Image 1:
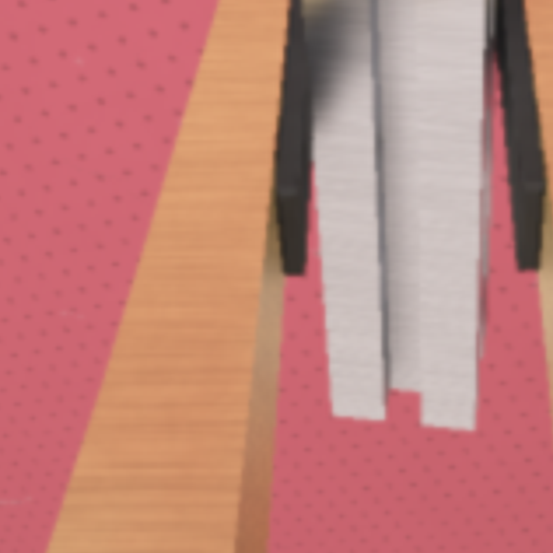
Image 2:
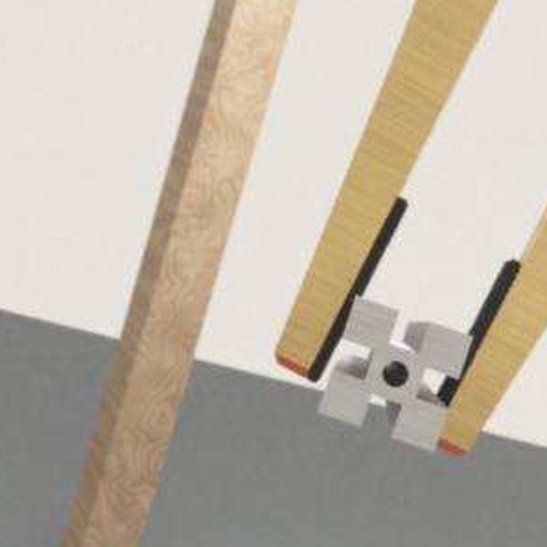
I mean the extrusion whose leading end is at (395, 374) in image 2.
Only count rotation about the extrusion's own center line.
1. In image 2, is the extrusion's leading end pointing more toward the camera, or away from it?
toward
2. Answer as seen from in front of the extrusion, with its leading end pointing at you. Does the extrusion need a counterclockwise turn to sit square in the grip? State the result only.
no
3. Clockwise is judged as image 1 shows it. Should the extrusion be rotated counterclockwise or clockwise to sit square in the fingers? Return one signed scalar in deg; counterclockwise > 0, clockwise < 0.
9
